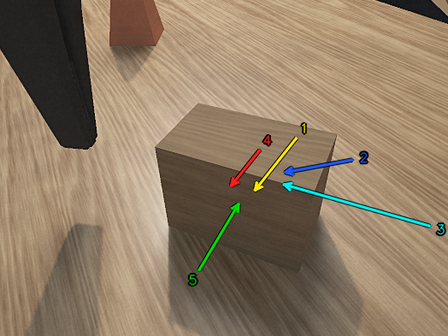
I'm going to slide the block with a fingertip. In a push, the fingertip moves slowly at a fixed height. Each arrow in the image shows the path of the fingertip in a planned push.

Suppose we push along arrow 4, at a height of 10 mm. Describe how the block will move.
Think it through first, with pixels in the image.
The push goes from (259, 150) to (231, 185).
In the image, it goes mostly down.
The center of mass is at (245, 183). Projected to the push's height, it's at (245, 205).
The push's line passes left of the center of mass.
Pushing down, left of the center of mass, turns it counterclockwise.
Answer: It slides, and turns counterclockwise by about 25° (seen from above).
